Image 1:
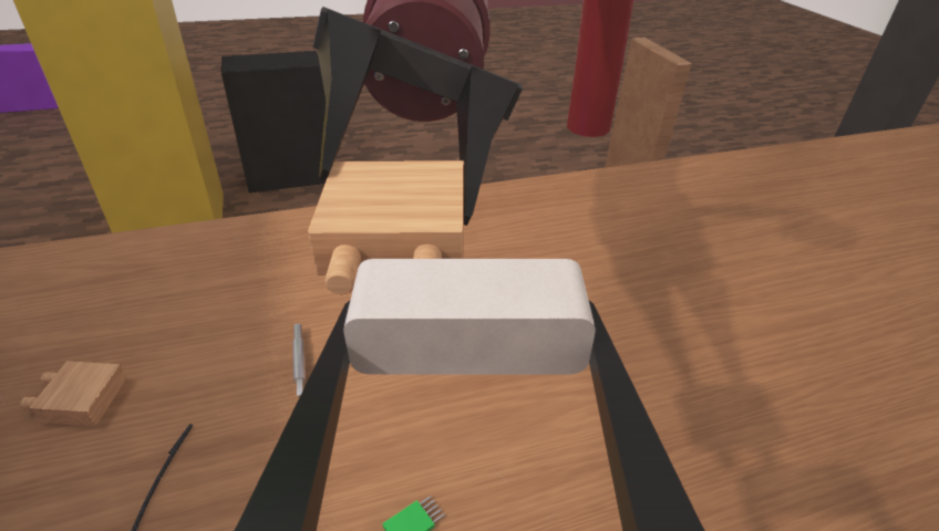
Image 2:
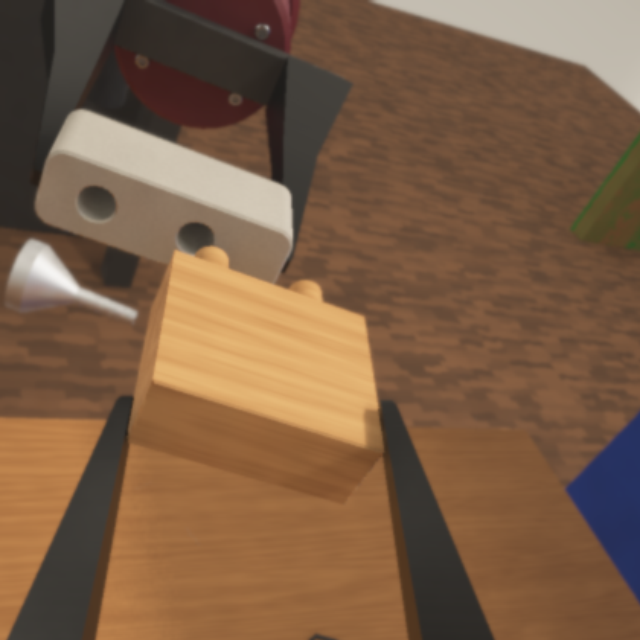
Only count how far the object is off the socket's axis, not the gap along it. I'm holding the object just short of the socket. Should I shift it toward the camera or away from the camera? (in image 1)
I should shift it toward the camera.
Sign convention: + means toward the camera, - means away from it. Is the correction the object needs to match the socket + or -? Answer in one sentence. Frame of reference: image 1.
The correction is +.
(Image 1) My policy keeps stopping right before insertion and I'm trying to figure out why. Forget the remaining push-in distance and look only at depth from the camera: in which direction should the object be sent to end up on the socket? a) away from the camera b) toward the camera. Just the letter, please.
b
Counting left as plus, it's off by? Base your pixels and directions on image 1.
26.2 mm
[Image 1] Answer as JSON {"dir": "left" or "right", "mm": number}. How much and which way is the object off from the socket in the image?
{"dir": "left", "mm": 26.2}
